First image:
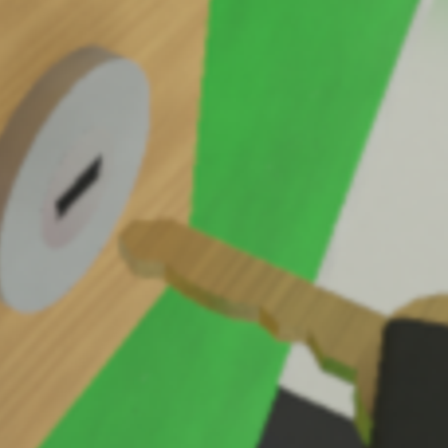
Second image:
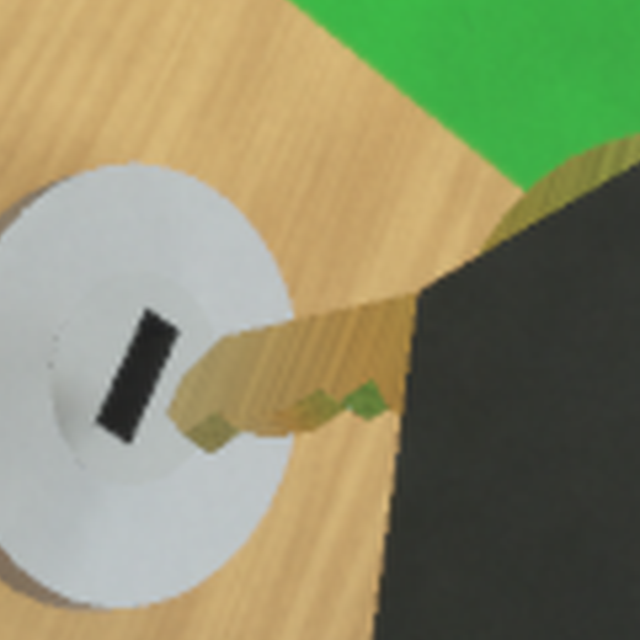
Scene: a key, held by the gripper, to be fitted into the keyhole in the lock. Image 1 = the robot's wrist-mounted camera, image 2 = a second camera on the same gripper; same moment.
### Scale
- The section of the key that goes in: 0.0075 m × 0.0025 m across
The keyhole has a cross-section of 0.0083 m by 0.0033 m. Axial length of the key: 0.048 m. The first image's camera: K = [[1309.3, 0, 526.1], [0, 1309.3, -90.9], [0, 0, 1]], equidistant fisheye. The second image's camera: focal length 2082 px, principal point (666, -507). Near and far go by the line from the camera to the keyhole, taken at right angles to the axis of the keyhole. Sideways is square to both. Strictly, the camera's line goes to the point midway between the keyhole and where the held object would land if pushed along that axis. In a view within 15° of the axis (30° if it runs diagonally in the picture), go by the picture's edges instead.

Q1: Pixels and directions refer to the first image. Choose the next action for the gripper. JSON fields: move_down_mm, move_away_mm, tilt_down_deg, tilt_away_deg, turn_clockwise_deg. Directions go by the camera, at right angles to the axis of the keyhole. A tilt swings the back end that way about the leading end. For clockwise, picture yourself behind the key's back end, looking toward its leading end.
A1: {"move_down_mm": -2.4, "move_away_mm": 1.7, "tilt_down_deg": 0, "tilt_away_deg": 0, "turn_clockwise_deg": 0}
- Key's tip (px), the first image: (124, 237)
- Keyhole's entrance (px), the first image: (78, 187)
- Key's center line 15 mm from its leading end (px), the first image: (260, 301)
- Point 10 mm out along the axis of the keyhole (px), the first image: (163, 229)
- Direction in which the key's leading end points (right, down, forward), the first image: [-0.93, -0.34, 0.17]
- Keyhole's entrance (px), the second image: (137, 375)
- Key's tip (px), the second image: (187, 405)
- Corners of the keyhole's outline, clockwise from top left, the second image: (146, 306), (180, 330), (129, 446), (93, 422)
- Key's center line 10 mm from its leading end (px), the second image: (283, 386)
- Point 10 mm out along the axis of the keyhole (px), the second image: (228, 356)
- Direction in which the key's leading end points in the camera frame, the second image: [-0.73, 0.37, 0.57]
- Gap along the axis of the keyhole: 7.3 mm
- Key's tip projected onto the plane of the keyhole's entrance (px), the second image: (121, 418)
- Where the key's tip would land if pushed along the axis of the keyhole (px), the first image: (62, 206)
